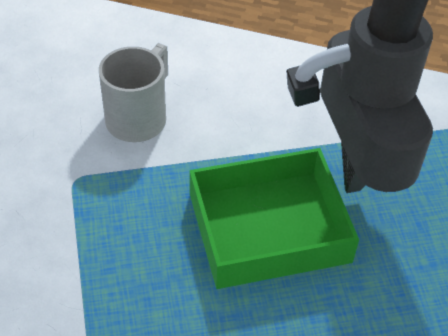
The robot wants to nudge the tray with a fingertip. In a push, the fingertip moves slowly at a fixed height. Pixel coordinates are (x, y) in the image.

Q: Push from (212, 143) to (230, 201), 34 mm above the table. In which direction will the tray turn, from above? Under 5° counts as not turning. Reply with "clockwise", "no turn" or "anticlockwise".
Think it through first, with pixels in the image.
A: In the image, it goes mostly down.
The center of mass is at (269, 219). Projected to the push's height, it's at (271, 206).
The push's line passes left of the center of mass.
Pushing down, left of the center of mass, turns it counterclockwise.
Answer: anticlockwise
